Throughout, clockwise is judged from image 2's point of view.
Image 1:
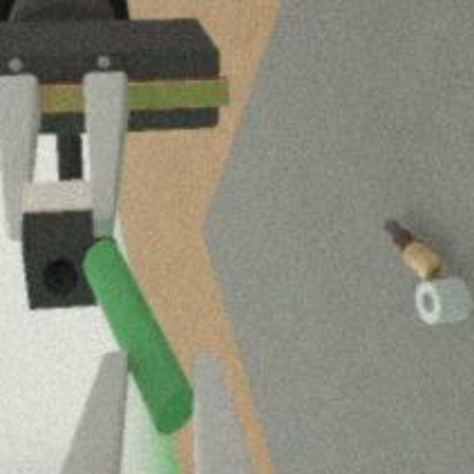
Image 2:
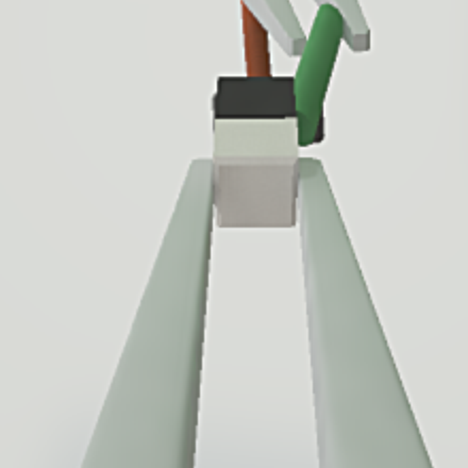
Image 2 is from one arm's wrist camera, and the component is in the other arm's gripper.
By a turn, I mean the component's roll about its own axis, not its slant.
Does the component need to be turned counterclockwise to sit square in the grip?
No
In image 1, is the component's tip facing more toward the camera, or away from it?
Away
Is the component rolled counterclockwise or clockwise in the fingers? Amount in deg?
21° counterclockwise
